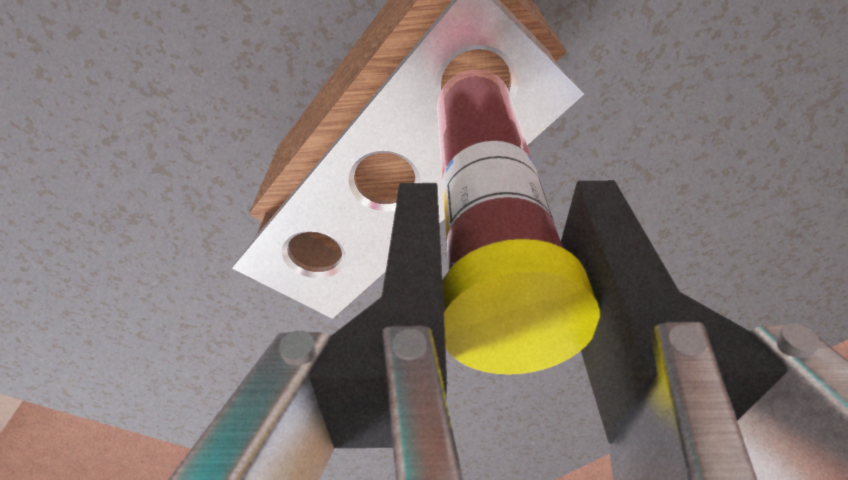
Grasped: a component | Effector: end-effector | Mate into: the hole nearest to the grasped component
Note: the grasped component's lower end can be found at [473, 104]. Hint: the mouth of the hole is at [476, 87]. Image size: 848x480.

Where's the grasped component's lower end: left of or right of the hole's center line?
left
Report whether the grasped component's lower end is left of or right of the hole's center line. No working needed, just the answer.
left
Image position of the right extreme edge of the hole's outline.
[511, 78]
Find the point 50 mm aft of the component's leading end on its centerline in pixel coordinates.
[491, 195]
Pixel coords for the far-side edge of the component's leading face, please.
[479, 132]
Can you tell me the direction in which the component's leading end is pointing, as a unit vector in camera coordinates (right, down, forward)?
[-0.01, -0.65, 0.76]
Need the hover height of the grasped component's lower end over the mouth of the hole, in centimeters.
1.3 cm
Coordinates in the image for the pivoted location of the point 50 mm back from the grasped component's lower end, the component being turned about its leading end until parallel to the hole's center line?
[491, 195]
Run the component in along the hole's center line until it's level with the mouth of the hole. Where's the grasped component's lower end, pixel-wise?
[470, 88]
